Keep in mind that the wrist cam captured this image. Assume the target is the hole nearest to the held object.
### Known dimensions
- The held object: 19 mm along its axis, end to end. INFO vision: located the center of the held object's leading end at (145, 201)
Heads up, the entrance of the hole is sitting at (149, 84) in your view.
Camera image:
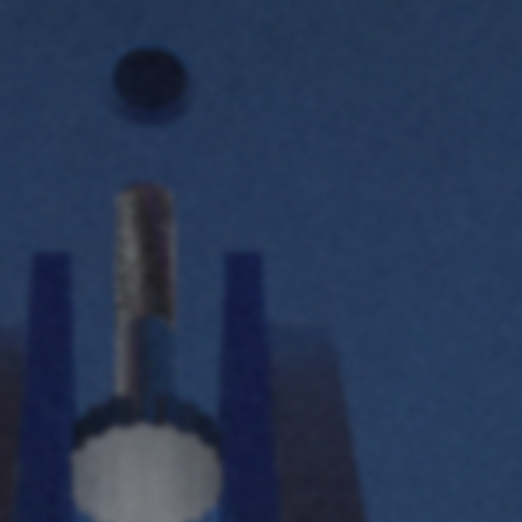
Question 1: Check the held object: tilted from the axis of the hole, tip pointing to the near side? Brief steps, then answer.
If it were straight, the held object would be seen about 36° from end-on
It's seen about 40° from end-on
Its tail end leans 40 - 36 = 4° to the far side, so its tip points to the near side
Answer: Yes
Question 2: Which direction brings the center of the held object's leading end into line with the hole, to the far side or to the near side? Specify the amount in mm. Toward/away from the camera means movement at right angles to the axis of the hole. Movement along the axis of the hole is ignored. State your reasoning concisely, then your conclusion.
Tip at (145, 201), hole at (149, 84)
Gap along the axis ≈ 7.8 mm
Pushed straight in, it lands at (154, 118)
Its miss has a component of 32.7 px to the far side
Scale that way ≈ 15.21 px/mm
Offset = 32.7 / 15.21 = 2.1 mm
Answer: Near side, 2.1 mm
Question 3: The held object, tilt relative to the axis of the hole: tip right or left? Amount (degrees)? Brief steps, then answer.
Tip at (145, 201)
10 mm back along its center line: (145, 336)
If it were straight, that would be at (133, 324)
The difference has a component of 13.6 px right
At about 20.83 px/mm, that's 13.6 / 20.83 = 0.7 mm
Its tail end leans asin(0.7 / 10) = 4° that way, so its tip points left
Answer: Left, 4°
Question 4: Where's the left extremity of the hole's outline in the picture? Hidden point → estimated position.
(111, 81)
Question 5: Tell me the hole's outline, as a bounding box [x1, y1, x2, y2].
[111, 52, 186, 116]
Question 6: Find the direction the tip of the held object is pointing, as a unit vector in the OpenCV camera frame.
[0.00, -0.63, 0.77]
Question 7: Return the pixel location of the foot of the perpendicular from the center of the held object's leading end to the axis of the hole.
(140, 166)
